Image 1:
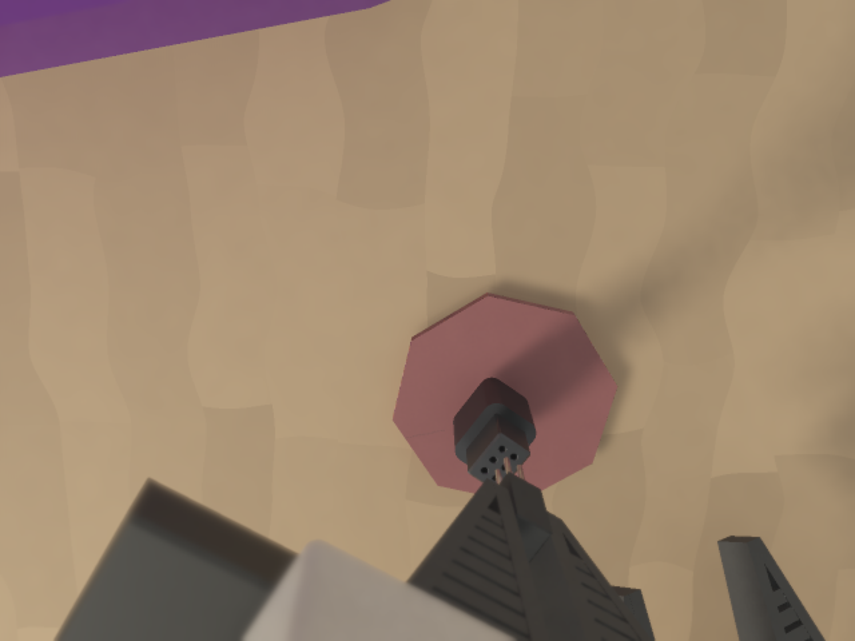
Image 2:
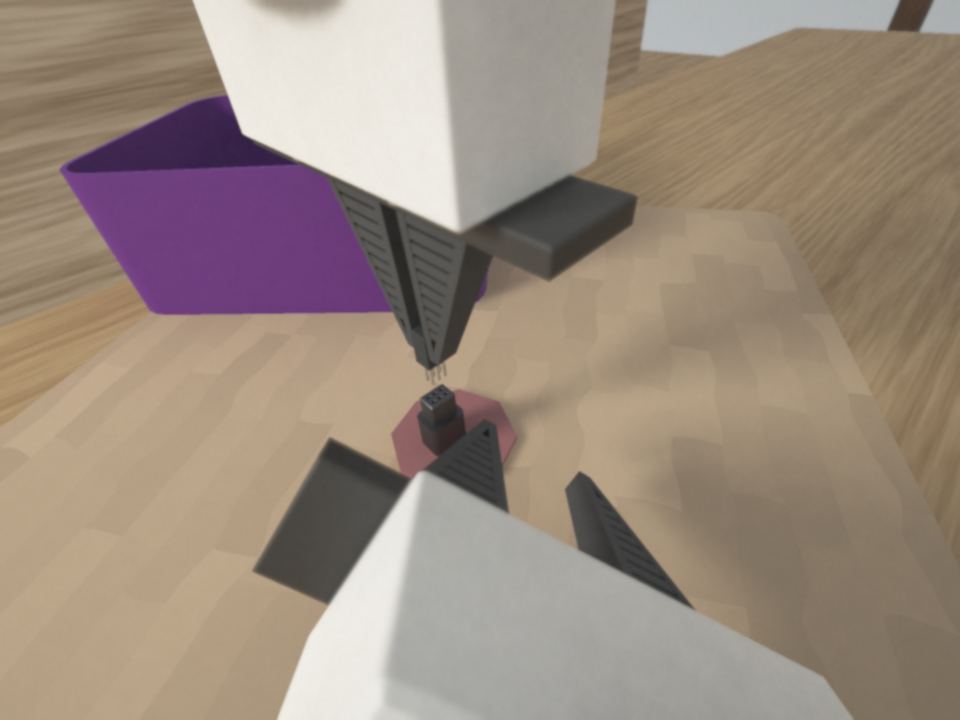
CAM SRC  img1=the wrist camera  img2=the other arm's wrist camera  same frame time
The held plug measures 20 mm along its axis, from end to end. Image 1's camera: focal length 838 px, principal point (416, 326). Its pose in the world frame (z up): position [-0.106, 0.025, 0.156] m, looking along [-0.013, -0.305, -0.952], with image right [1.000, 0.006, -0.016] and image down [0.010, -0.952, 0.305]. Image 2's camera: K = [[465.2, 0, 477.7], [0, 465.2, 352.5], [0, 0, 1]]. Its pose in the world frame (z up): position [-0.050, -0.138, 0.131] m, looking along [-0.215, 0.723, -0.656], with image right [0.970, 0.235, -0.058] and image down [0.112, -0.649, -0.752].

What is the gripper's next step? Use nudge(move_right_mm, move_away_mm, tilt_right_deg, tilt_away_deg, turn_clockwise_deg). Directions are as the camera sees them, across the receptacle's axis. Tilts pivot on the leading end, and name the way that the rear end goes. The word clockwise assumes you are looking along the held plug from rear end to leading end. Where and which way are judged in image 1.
nudge(-0.5, 1.3, -1, -2, 4)
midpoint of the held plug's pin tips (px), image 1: (504, 475)
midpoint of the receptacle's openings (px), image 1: (499, 464)
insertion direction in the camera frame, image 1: [0.02, -0.30, 0.95]
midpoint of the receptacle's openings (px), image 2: (437, 395)
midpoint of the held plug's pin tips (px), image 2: (436, 377)
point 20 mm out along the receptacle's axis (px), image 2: (429, 347)
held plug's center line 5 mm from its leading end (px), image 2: (434, 366)
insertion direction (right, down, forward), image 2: [0.06, 0.75, 0.66]
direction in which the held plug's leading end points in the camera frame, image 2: [0.05, 0.73, 0.68]
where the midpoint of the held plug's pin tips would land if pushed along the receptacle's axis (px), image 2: (439, 392)
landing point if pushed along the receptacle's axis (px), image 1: (501, 456)
